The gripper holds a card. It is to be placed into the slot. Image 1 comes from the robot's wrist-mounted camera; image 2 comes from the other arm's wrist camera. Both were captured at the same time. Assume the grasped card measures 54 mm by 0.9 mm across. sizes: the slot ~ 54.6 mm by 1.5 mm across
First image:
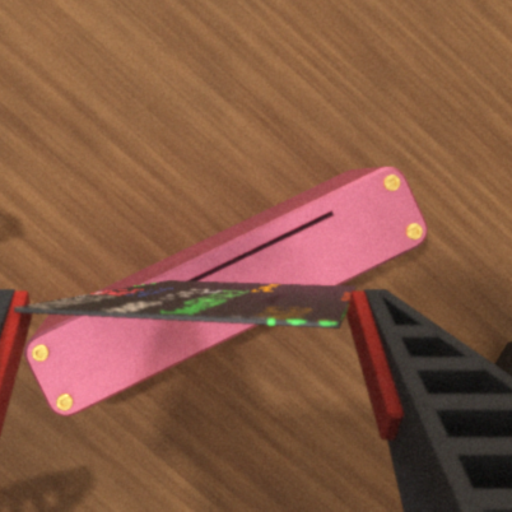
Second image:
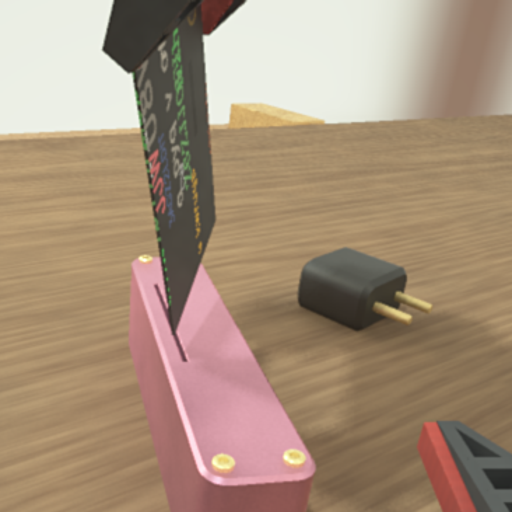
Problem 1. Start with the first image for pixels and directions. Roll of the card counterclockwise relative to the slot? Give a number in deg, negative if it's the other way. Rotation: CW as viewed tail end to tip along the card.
-26
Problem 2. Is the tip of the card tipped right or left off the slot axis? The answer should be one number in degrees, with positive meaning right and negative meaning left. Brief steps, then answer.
Tip at (258, 284)
50 mm back along its center line: (217, 298)
If it were straight, that would be at (299, 320)
The difference has a component of 79.1 px left
At about 4.72 px/mm, that's 79.1 / 4.72 = 16.8 mm
Its tail end leans asin(16.8 / 50) = 20° that way, so its tip points right
=> 20
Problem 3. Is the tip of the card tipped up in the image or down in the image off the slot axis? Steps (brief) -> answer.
Tip at (258, 284)
50 mm back along its center line: (217, 298)
If it were straight, that would be at (299, 320)
The difference has a component of 20.3 px up in the image
At about 4.73 px/mm, that's 20.3 / 4.73 = 4.3 mm
Its tail end leans asin(4.3 / 50) = 5° that way, so its tip points down in the image
=> Down
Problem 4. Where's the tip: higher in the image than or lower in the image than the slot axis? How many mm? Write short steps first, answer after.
Tip at (258, 284), slot at (255, 251)
Gap along the axis ≈ 17.9 mm
Pushed straight in, it lands at (248, 275)
Its miss has a component of 24.8 px down in the image
Scale that way ≈ 3.18 px/mm
Offset = 24.8 / 3.18 = 7.8 mm
=> 7.8 mm lower
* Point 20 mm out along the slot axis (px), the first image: (266, 258)
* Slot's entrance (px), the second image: (169, 318)
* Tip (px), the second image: (195, 273)
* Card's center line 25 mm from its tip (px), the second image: (188, 204)
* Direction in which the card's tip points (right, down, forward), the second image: [0.09, 0.69, 0.72]
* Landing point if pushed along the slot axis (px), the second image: (191, 325)
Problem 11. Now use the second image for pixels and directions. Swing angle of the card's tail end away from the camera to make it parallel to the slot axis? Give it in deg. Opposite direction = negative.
18
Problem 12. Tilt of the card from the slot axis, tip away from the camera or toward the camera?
Away
